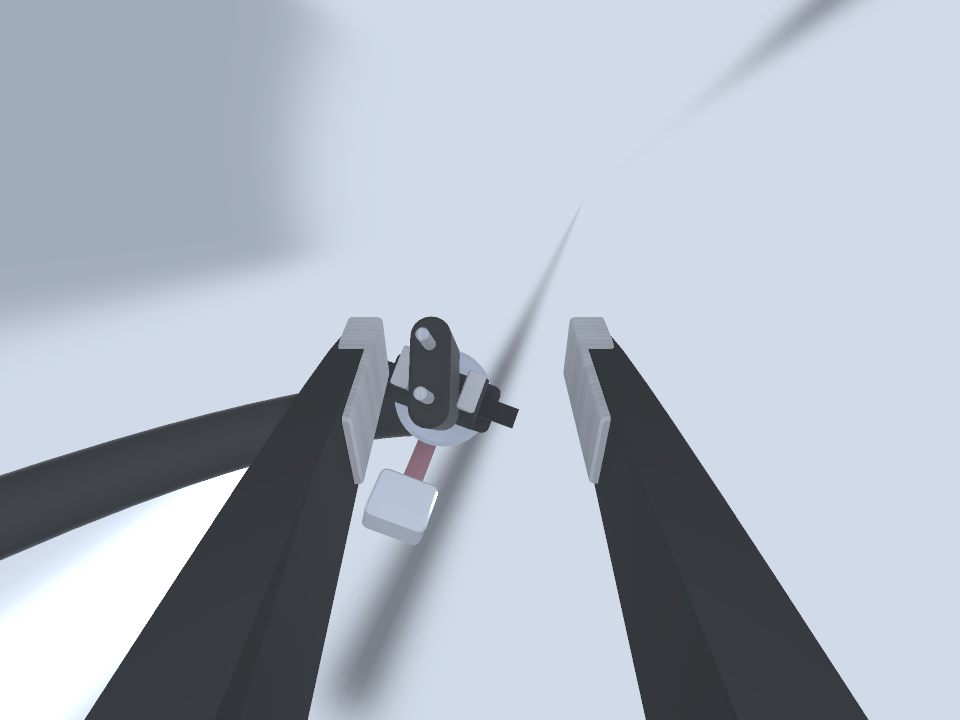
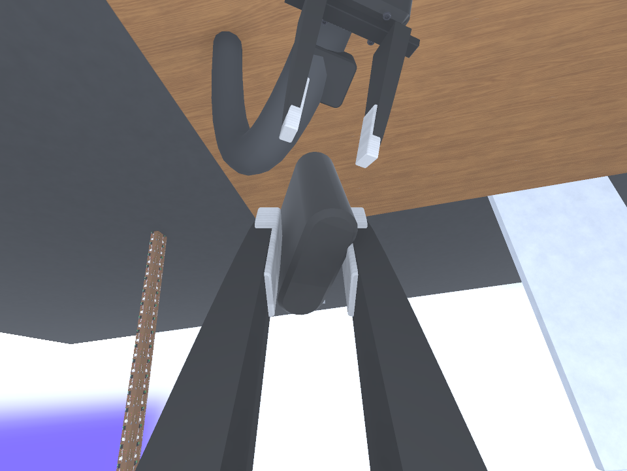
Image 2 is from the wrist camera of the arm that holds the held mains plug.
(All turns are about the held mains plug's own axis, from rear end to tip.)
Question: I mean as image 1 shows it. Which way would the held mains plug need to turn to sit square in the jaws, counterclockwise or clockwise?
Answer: Clockwise
